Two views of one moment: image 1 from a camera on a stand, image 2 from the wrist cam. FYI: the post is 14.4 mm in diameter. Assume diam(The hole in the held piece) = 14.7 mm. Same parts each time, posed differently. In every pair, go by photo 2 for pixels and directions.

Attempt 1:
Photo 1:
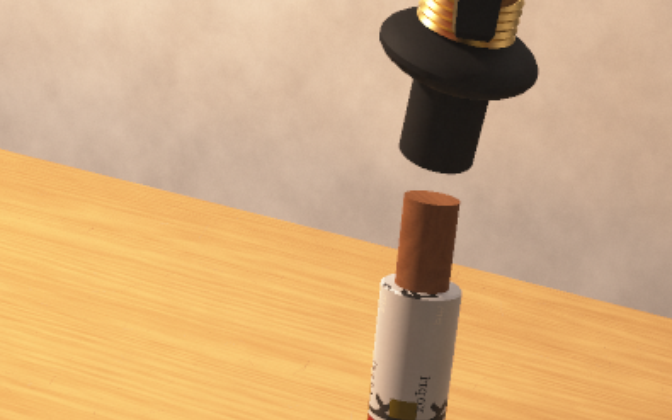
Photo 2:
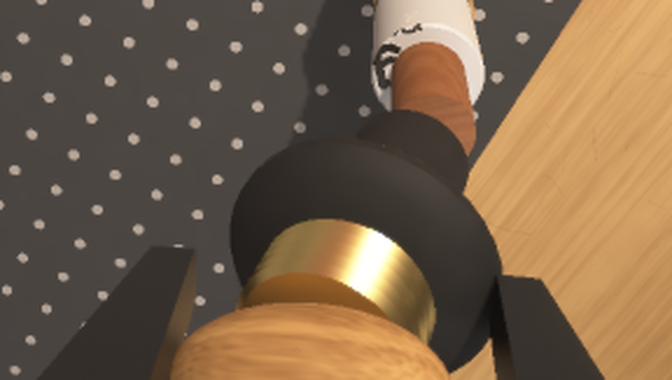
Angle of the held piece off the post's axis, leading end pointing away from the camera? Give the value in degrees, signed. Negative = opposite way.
-2.1
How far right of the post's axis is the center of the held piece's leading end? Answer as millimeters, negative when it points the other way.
-4.0
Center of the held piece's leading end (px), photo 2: (410, 161)
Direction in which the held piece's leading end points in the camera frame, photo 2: [0.33, -0.34, 0.88]
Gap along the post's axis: 11.6 mm

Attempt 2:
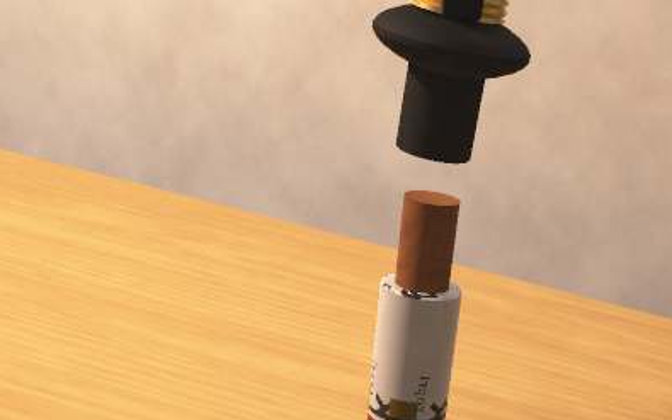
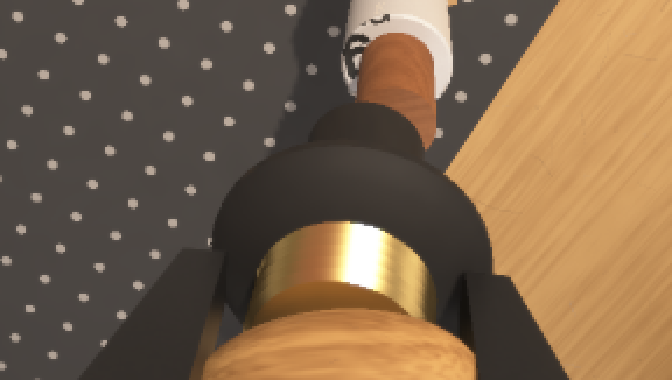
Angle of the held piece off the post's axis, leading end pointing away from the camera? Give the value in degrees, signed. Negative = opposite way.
-2.9
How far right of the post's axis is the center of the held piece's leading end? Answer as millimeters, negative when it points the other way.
-4.4
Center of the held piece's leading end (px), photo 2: (365, 151)
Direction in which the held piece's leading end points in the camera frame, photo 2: [0.12, -0.38, 0.92]
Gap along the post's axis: 12.2 mm
